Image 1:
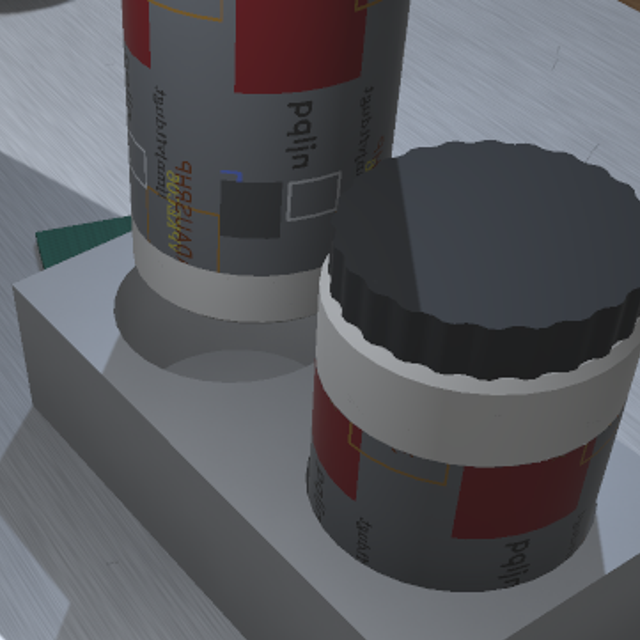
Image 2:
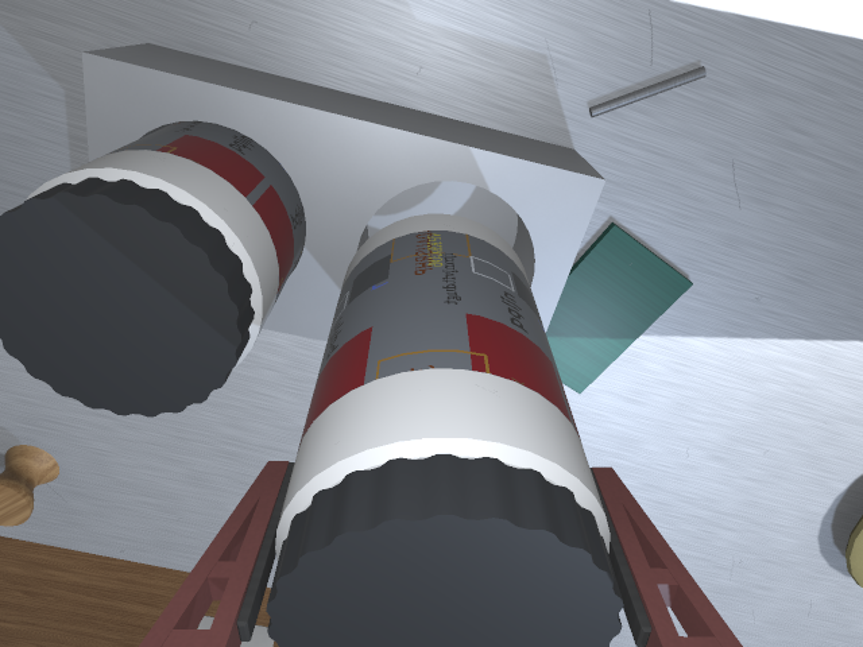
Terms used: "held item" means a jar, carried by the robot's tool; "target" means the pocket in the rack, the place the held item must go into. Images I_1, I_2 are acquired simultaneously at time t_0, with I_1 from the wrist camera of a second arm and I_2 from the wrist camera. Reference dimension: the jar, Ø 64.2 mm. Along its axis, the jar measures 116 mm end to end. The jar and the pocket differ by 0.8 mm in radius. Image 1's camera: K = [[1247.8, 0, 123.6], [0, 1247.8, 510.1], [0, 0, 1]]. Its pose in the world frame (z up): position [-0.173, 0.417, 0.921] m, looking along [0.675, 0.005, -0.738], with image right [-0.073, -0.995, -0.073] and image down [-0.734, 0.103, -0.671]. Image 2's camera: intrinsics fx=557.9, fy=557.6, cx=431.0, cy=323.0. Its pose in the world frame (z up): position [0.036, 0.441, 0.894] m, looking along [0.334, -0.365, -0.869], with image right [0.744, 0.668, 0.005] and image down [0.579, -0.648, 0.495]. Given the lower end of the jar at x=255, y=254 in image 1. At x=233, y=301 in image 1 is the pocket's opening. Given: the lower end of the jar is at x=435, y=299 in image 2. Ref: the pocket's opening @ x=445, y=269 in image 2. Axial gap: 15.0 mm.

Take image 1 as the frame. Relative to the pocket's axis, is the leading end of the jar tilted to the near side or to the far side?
Near side
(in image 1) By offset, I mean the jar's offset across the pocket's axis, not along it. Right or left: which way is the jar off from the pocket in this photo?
It's off to the right.
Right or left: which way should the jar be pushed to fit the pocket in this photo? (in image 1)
It should be pushed to the left.
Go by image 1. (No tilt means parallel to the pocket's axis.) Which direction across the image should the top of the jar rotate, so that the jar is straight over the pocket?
Left
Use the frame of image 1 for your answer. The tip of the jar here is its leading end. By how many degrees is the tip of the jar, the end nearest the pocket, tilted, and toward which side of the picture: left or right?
2° to the left
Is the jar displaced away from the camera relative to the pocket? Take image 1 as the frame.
Yes
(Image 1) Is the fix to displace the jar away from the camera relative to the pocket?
No
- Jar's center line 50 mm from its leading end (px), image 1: x=261, y=74
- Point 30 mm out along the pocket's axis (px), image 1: x=232, y=208
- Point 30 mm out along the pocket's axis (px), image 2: x=447, y=308
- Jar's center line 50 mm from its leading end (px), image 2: x=438, y=390
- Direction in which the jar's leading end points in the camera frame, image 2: [-0.01, -0.53, 0.85]
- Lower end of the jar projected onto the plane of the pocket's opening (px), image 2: x=435, y=280
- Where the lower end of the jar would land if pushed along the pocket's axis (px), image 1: x=254, y=299
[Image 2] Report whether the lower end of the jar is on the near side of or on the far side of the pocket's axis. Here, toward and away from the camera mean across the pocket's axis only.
Far side
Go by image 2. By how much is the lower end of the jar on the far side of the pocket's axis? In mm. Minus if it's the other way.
4
